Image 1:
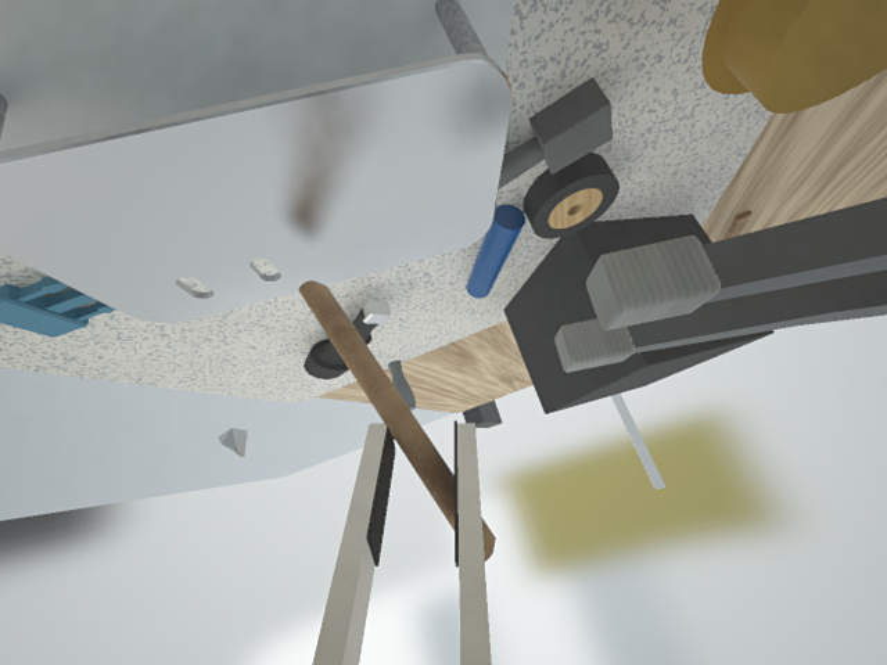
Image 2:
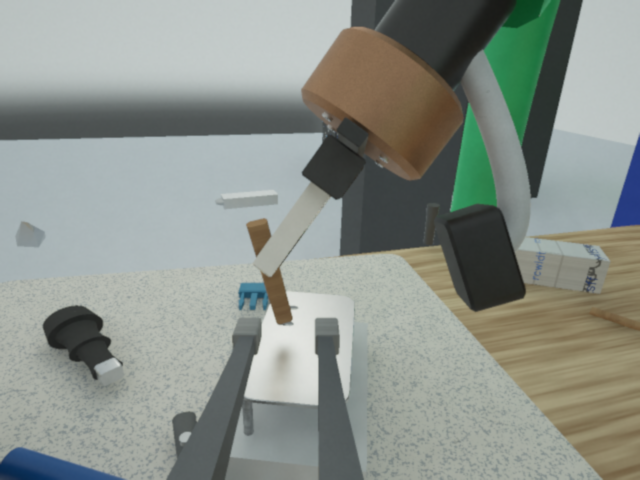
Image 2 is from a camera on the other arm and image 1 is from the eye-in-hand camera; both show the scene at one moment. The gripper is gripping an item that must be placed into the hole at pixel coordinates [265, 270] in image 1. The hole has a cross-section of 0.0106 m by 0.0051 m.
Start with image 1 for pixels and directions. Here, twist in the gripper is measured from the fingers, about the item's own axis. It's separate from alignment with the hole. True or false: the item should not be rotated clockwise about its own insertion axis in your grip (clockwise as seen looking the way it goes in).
False

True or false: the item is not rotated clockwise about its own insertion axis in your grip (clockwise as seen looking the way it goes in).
True

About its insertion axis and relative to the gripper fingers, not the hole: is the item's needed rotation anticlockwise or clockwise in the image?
clockwise

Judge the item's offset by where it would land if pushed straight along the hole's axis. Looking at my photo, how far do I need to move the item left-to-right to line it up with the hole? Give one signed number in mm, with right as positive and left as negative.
-10.4 mm

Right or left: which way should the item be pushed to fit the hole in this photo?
It should be pushed to the left.

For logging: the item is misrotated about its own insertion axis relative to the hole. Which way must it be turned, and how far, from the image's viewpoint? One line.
clockwise 18 degrees

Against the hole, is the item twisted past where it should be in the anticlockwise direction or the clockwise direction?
anticlockwise

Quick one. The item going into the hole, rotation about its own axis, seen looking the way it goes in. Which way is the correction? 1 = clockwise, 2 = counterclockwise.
1

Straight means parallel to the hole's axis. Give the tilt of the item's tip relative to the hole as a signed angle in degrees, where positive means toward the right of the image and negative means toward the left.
-20°

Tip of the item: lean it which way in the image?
Right

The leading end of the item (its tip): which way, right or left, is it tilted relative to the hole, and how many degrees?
Left, 20°

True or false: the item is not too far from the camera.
True
